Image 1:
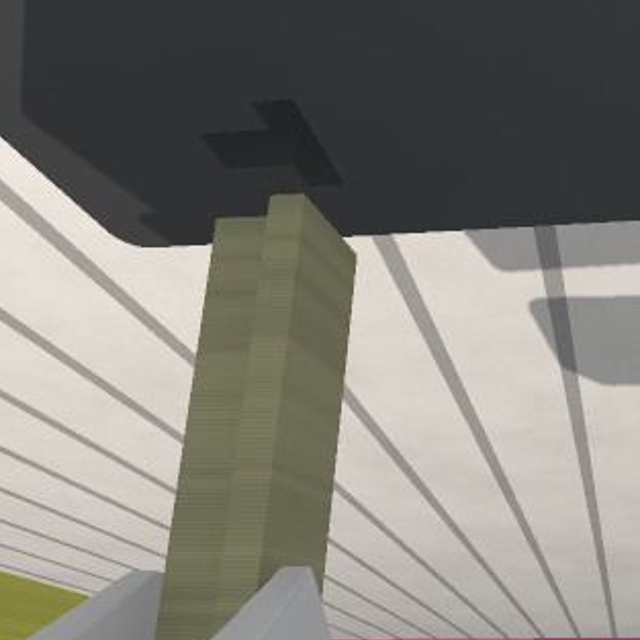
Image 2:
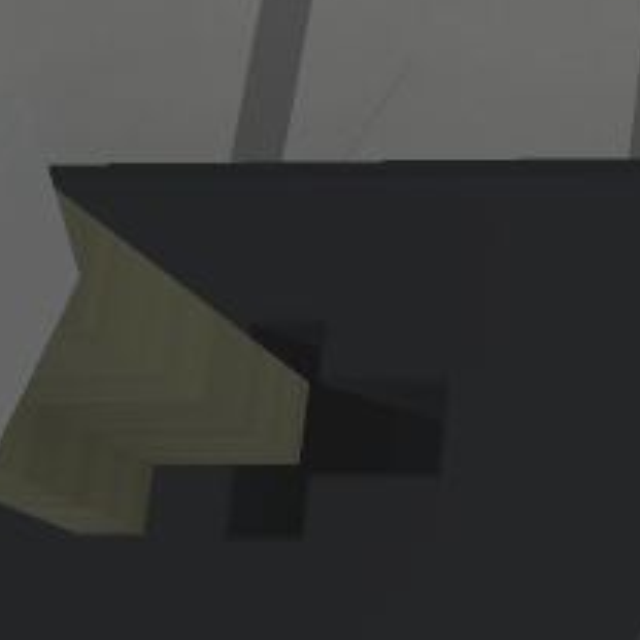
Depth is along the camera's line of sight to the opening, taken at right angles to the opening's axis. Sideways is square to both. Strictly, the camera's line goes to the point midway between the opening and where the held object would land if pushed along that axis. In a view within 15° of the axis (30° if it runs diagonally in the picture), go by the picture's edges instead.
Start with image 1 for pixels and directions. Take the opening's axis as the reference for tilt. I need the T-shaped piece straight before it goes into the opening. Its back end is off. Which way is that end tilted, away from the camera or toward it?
Away from the camera.
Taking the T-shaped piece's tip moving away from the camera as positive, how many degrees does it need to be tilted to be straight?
6.7°
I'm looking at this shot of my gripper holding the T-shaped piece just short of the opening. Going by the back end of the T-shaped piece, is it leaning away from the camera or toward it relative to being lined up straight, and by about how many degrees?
Away from the camera, 6.7°
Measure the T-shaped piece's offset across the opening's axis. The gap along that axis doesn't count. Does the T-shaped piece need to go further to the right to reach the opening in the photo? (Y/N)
N
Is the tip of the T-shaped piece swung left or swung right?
It's swung left.
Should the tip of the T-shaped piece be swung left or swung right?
It should be swung right.
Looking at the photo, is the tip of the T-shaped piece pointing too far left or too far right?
It's pointing too far left.
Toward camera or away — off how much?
3.2 mm toward the camera.
